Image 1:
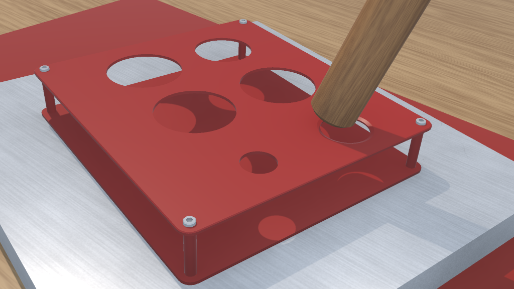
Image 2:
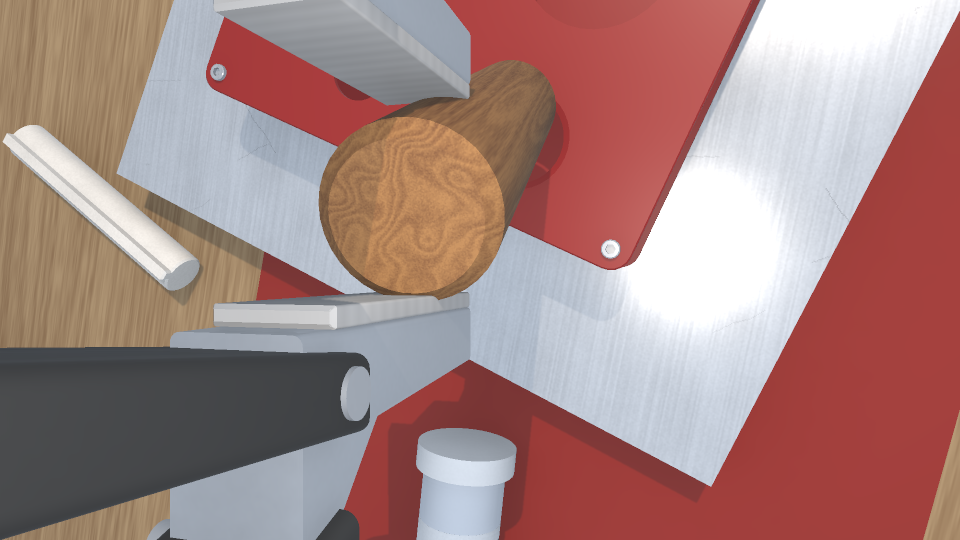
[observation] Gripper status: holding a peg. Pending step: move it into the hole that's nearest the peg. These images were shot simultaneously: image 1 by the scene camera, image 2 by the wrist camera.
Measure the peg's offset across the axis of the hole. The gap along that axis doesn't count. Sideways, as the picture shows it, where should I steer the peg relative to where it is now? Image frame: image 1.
Further right
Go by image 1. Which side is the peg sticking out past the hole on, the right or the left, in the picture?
left
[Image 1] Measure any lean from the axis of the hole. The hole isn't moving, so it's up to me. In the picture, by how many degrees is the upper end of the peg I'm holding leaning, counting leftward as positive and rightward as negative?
-20°
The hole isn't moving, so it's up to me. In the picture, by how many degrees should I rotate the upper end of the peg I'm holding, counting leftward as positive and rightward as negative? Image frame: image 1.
20°
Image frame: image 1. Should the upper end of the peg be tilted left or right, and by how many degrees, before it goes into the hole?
Left, 20 degrees
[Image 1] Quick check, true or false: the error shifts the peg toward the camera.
False
